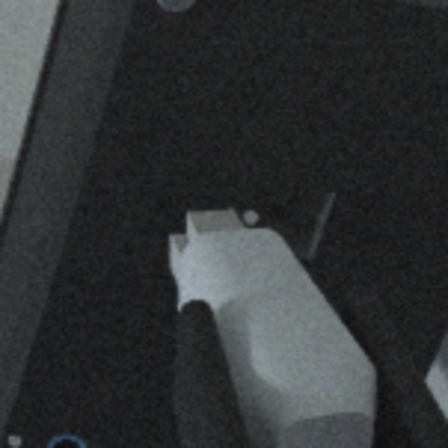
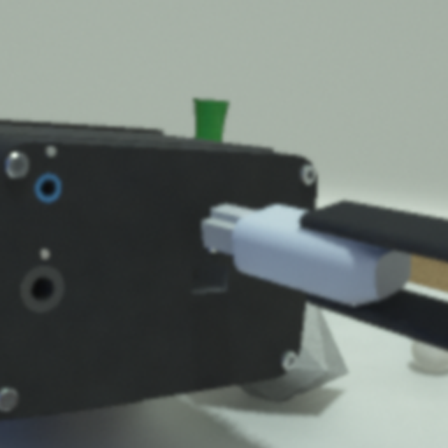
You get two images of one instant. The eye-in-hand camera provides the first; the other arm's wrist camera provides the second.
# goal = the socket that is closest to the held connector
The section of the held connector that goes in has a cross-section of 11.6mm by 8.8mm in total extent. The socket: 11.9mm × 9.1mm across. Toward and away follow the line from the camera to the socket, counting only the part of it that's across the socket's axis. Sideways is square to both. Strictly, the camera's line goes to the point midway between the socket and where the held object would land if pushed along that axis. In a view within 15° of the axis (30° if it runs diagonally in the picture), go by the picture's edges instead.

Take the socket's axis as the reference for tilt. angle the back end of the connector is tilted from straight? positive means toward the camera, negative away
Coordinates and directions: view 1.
+3°

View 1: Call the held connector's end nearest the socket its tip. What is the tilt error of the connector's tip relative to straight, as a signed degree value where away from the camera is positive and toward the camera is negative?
+3°

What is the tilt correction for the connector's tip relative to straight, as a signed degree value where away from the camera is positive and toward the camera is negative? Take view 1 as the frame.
-3°

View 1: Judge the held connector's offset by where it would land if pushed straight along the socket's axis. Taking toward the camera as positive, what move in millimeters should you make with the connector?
-7.2 mm

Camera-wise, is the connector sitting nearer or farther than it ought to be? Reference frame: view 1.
nearer

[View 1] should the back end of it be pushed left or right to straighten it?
left

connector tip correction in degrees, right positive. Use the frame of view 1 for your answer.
3

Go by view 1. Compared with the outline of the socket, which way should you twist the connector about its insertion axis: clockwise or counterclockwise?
Twist it clockwise.

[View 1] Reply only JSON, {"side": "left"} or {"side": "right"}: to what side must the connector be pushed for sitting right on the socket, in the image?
{"side": "right"}

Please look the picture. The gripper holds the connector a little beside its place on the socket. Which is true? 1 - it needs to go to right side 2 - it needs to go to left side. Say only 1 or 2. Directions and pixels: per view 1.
1
